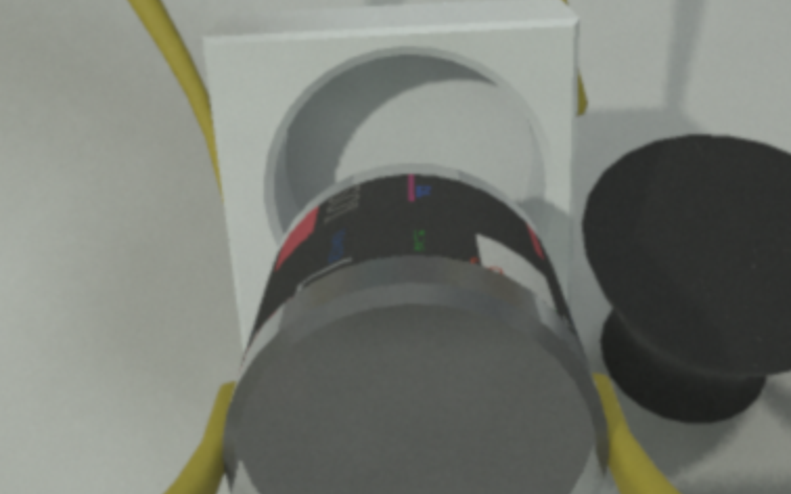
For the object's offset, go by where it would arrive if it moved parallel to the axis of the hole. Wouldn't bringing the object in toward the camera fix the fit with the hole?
Yes

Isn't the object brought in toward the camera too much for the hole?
No
